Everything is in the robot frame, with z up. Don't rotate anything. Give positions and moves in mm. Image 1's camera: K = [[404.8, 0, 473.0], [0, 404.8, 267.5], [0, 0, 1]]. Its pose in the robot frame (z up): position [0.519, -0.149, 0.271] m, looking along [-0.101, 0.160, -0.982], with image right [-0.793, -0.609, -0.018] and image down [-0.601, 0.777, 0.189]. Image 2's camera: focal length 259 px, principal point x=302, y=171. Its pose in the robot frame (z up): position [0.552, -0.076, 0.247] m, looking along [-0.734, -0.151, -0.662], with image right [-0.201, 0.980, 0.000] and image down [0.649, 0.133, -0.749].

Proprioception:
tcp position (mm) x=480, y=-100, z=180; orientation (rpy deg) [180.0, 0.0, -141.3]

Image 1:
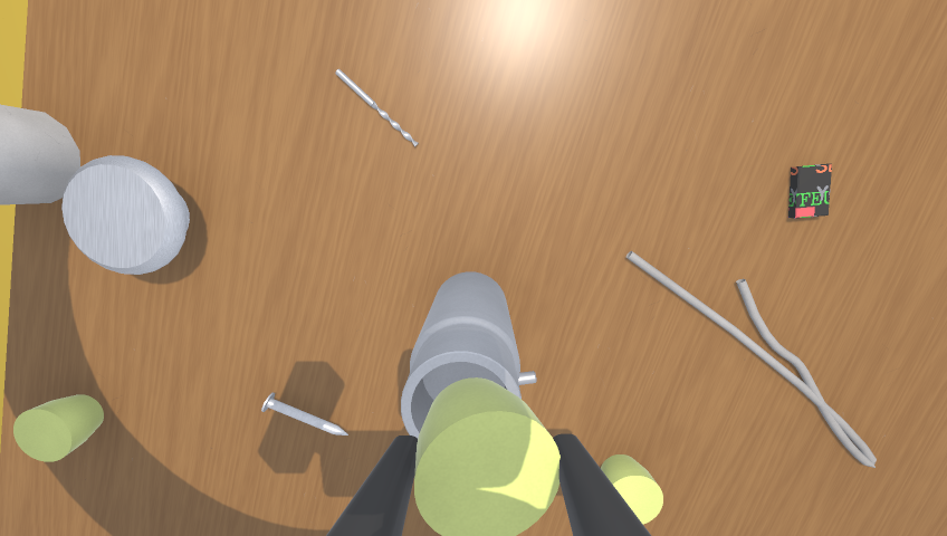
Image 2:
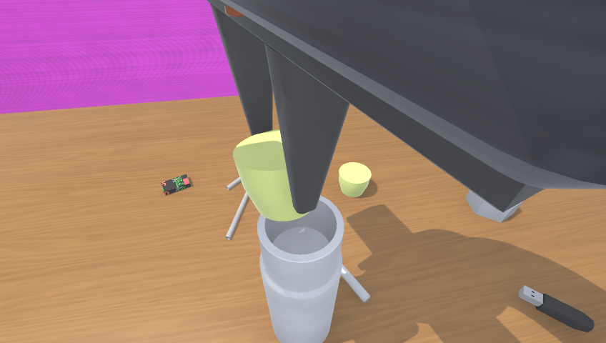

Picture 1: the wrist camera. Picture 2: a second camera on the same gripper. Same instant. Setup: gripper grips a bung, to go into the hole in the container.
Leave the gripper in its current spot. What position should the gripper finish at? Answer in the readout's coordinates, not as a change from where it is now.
x=480, y=-100, z=180

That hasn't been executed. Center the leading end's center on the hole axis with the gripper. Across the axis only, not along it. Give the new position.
x=480, y=-94, z=180
